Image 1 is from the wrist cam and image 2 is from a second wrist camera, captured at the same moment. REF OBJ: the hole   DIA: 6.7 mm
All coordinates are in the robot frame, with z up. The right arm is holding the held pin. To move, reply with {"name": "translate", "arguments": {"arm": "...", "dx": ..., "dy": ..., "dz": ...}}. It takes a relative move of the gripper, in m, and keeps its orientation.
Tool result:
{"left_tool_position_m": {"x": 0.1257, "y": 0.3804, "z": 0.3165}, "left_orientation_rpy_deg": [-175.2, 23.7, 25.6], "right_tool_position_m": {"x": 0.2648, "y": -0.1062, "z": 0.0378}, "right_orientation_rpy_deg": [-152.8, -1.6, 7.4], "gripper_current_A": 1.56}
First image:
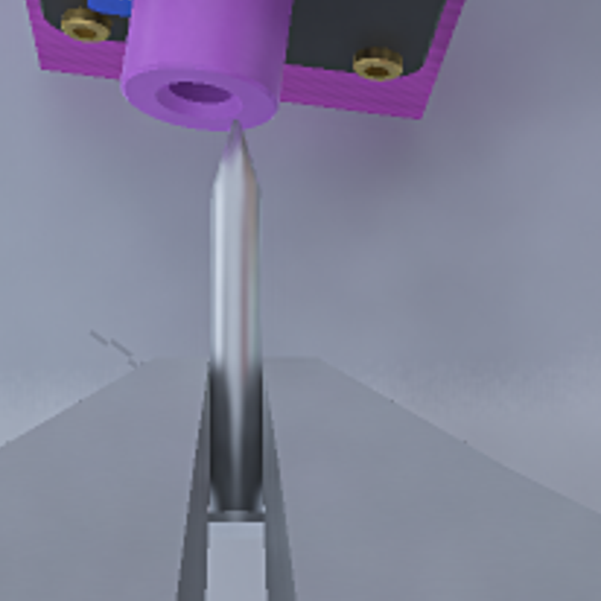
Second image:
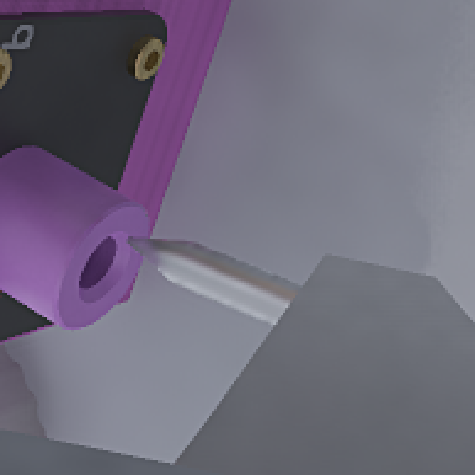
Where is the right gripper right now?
{"x": 0.2648, "y": -0.1062, "z": 0.0378}
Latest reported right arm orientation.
[-152.8, -1.6, 7.4]
